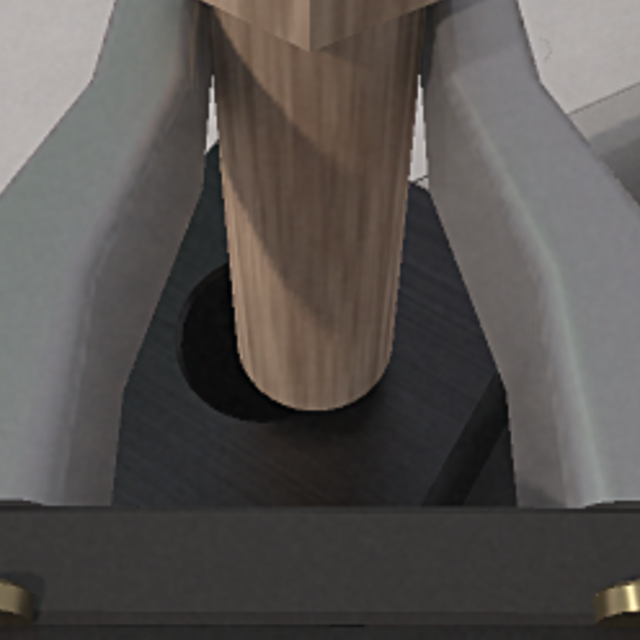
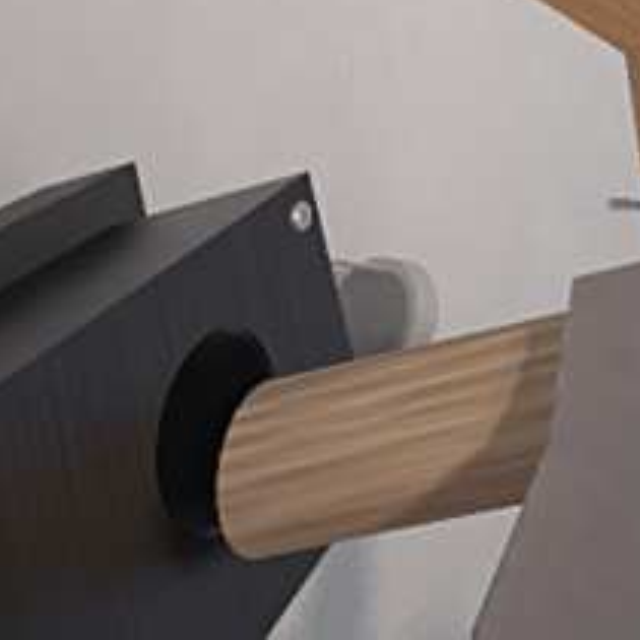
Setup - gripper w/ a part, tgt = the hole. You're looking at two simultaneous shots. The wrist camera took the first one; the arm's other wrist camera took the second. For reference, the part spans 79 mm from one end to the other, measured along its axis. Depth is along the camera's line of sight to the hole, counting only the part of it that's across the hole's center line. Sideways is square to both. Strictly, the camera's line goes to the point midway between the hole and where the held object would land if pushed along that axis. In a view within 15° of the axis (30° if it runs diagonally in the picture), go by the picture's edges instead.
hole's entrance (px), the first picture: x=266, y=333
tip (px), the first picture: x=315, y=335
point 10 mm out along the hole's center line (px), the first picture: x=263, y=293
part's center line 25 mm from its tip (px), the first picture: x=315, y=224
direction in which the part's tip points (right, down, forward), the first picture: [0.00, 0.68, 0.73]
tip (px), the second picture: x=267, y=464
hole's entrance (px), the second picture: x=221, y=425
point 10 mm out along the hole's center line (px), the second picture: x=285, y=410
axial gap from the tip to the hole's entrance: 5 mm
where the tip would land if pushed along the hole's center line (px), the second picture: x=237, y=471
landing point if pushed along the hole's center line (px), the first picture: x=315, y=353

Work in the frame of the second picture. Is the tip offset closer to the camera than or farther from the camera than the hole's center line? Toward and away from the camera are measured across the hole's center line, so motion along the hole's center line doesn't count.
farther

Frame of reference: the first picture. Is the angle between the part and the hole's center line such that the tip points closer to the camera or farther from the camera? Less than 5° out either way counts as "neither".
neither
